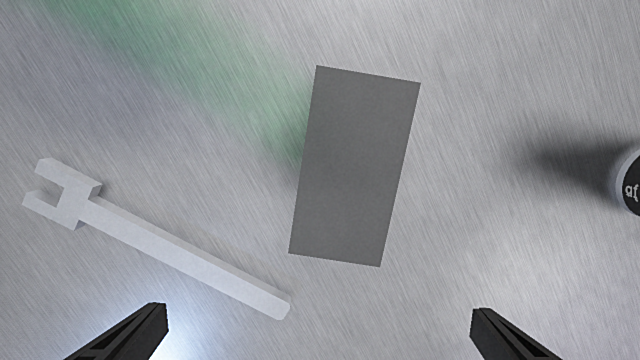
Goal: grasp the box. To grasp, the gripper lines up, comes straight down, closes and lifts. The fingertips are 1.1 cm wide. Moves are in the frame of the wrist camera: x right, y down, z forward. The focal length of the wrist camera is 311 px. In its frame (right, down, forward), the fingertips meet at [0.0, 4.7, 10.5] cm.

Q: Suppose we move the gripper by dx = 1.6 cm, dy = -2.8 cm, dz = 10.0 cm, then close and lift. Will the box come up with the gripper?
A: Yes

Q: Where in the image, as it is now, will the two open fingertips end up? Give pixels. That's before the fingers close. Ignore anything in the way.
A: [267, 207] and [421, 209]

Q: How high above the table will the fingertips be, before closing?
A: 1.6 cm
